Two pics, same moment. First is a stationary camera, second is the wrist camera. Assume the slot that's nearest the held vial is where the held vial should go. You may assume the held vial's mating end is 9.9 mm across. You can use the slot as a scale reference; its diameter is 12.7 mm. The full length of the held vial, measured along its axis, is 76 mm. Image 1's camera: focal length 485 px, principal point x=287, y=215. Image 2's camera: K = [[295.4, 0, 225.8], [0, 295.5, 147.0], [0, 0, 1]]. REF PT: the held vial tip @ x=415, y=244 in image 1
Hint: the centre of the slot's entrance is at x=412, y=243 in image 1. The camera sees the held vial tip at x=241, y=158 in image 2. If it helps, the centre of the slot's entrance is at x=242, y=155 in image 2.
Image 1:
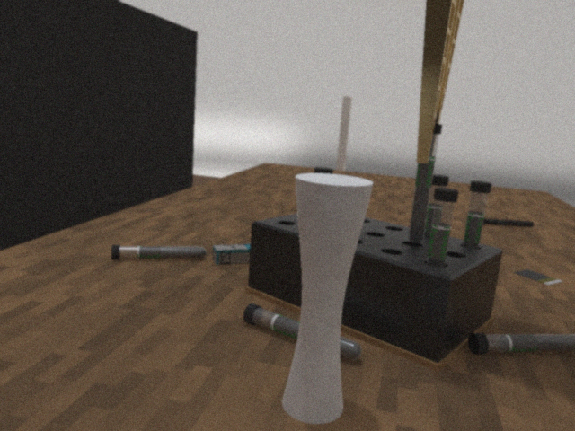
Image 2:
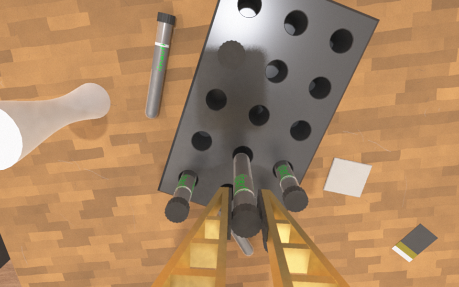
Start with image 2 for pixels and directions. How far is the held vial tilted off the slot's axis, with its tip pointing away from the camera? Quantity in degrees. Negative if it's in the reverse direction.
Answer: 0

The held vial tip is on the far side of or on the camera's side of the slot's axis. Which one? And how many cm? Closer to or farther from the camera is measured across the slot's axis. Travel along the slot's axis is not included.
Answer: far side, 0.2 cm

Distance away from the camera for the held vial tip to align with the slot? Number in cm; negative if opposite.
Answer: -0.2

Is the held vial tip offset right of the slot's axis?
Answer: no
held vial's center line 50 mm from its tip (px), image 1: x=425, y=166
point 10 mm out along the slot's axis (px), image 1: x=414, y=228
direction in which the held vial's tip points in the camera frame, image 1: [-0.07, 0.97, 0.22]
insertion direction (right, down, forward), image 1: [-0.07, 0.97, 0.22]
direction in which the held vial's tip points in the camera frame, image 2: [0.02, -0.31, 0.95]
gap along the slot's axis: 0.0 cm
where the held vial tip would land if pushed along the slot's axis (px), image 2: x=241, y=158
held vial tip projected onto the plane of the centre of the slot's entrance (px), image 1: x=415, y=244
